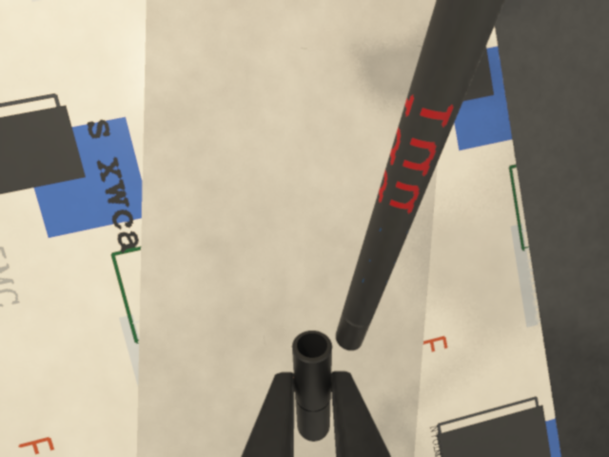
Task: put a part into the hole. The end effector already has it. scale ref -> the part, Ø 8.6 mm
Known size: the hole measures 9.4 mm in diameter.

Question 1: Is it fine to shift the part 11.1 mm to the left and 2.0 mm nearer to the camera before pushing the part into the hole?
Not yet. Tilt the part's rear end 8 deg to the left and 10 deg further from the camera, pivoting on its leading end. Then make that move, and push it straight in.

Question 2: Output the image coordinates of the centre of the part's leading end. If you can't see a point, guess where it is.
(348, 339)

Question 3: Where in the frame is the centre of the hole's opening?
(312, 344)

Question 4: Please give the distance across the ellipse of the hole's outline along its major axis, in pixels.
31 px

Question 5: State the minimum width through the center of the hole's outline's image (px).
25 px

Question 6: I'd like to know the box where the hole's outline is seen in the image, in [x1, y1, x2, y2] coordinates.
[296, 333, 327, 357]

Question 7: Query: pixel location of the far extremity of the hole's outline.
(313, 333)

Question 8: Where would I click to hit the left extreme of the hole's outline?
(296, 344)

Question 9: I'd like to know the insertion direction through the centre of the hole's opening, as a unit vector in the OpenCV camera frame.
[0.02, 0.87, 0.50]

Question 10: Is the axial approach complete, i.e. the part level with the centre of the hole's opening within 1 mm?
yes

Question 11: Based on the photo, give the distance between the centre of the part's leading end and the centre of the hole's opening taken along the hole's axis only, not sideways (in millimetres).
0.9 mm

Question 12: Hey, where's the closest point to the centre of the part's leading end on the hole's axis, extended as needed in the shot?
(312, 343)

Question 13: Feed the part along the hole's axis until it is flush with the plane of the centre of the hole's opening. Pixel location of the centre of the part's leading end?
(348, 341)
